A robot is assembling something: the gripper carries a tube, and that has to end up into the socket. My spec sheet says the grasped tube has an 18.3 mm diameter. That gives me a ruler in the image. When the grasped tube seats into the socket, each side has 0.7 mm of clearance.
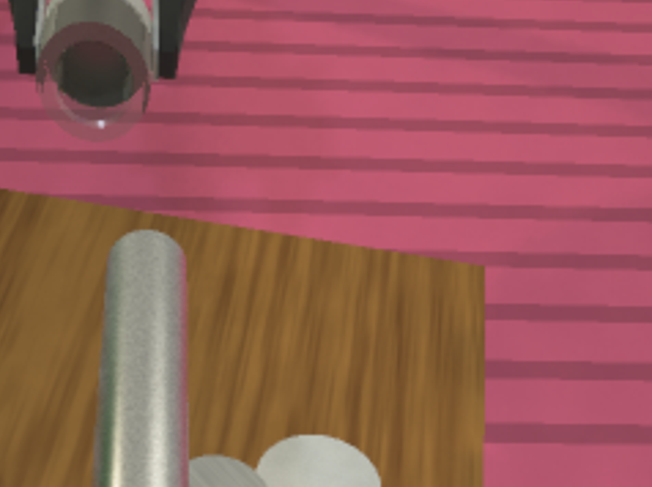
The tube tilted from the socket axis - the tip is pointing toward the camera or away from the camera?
Away
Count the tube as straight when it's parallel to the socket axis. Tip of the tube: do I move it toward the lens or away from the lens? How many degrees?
Toward the lens, 4.8°
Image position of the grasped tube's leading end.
(146, 267)
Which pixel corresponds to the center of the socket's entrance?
(93, 85)
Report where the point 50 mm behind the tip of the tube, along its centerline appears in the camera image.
(142, 425)
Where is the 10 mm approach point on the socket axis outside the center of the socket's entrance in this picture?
(90, 108)
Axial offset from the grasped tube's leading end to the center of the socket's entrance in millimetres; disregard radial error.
67.0 mm
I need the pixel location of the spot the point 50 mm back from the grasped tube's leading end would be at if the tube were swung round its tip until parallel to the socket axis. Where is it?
(136, 439)
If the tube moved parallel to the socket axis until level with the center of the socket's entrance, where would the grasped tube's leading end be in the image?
(156, 93)
